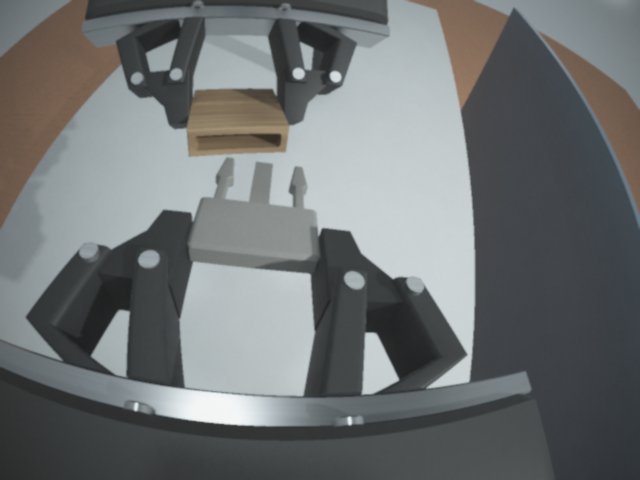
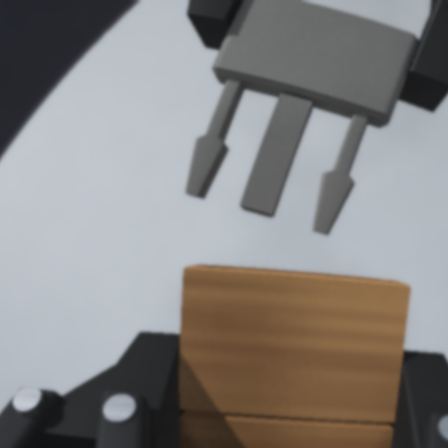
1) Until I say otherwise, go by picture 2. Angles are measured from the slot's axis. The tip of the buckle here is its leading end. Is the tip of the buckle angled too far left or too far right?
Too far left
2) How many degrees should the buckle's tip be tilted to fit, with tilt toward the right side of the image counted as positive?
12°
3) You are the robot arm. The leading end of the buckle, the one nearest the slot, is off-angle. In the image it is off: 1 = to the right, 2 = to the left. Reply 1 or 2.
2
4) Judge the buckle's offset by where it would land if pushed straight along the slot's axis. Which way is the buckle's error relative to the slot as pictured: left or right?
Left
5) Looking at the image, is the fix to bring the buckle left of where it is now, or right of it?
The fix is to bring it right.
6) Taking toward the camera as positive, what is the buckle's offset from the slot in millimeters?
-5.4 mm
